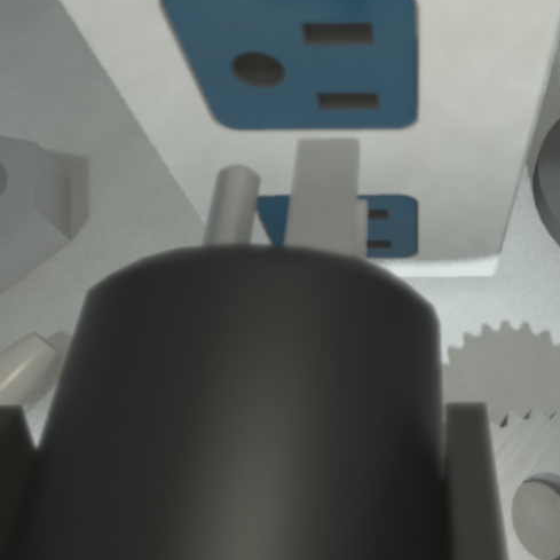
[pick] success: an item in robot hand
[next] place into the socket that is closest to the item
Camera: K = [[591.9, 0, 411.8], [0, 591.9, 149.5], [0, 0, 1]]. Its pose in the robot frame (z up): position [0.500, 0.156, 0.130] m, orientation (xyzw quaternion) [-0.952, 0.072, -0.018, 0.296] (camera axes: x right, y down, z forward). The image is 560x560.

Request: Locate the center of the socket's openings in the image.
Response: x=303, y=70
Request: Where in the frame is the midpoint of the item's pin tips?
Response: x=291, y=173
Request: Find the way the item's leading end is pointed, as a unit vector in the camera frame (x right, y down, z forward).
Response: [0.00, -0.82, 0.57]
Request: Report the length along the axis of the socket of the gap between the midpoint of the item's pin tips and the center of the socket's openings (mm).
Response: 15.7
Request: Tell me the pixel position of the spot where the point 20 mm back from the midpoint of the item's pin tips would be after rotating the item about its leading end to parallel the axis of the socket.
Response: x=267, y=352
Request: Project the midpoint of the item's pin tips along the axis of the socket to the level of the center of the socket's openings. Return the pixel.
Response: x=305, y=70
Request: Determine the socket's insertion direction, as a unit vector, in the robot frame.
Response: [0.15, 0.99, 0.00]
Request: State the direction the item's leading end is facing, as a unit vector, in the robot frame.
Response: [0.14, 0.99, 0.00]
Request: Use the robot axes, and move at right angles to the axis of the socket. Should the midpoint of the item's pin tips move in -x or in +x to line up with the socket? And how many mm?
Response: 0.2 mm -x
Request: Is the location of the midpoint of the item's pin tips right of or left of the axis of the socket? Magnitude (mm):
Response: 0.2 mm right
